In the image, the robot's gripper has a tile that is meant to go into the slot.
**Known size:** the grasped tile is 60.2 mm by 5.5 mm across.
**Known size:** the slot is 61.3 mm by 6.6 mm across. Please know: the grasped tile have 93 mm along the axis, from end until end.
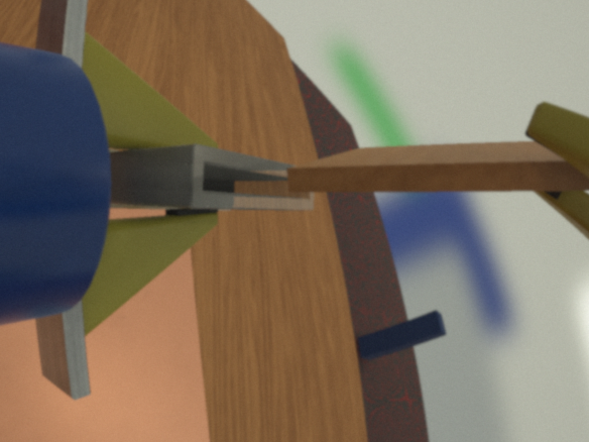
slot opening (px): [268, 184]
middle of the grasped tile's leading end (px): [332, 165]
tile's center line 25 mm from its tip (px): [416, 162]
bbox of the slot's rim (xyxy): [204, 163, 309, 198]
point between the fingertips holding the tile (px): [517, 145]
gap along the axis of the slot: 20 mm
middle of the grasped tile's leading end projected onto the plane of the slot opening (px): [275, 166]
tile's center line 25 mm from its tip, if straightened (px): [416, 163]

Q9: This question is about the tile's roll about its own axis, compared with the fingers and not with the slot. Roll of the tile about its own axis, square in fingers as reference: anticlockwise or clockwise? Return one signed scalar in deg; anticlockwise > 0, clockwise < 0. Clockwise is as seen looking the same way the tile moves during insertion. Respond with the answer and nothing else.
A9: 13

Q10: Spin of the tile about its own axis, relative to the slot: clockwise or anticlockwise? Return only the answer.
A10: anticlockwise

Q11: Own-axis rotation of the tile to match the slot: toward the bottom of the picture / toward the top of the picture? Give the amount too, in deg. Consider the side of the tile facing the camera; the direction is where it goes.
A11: 13 deg up

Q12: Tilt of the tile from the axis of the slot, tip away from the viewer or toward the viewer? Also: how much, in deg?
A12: 1 deg toward

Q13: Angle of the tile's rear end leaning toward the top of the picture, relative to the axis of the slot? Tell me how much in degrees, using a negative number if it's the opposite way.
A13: 1

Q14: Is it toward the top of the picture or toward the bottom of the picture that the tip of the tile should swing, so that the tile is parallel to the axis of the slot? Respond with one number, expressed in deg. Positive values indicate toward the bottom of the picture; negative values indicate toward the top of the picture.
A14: -1

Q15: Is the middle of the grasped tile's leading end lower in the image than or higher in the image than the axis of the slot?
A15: higher

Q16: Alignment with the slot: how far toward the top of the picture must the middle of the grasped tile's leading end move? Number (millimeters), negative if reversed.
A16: -6

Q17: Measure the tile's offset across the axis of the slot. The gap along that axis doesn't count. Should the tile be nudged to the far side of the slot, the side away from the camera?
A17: No

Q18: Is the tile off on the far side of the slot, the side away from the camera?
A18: Yes
